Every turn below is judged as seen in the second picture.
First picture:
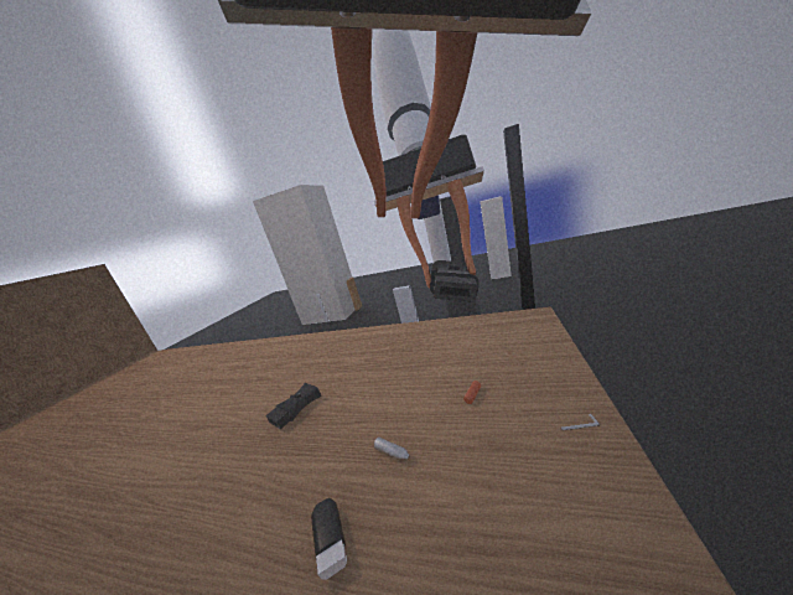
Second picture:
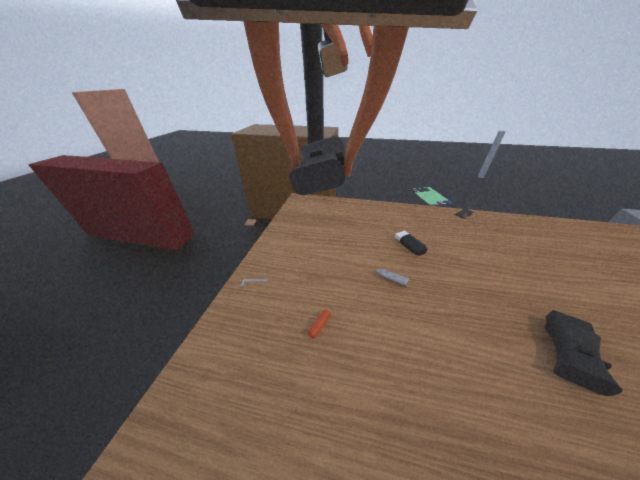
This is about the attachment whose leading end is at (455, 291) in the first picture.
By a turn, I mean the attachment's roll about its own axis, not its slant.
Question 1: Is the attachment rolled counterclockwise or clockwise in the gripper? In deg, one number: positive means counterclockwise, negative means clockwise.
19
